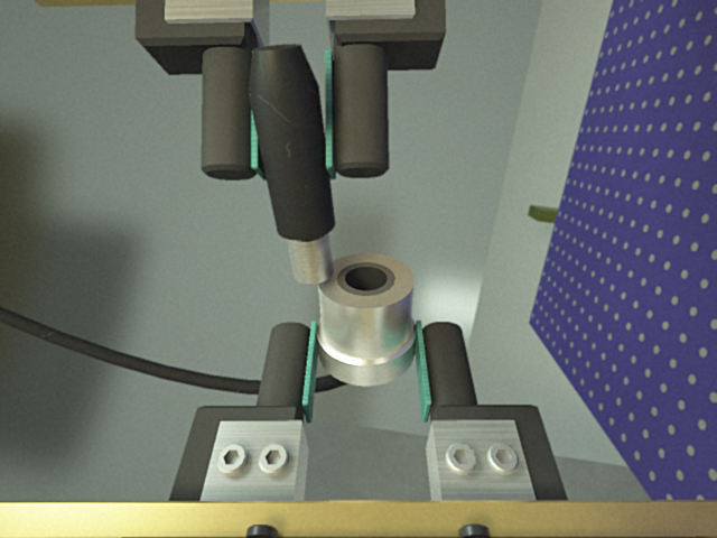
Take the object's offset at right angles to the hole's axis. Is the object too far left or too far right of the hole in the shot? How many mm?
Left, 12 mm

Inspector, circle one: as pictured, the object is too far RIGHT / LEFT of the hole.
Left

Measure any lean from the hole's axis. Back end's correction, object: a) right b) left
a

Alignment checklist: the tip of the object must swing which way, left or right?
left
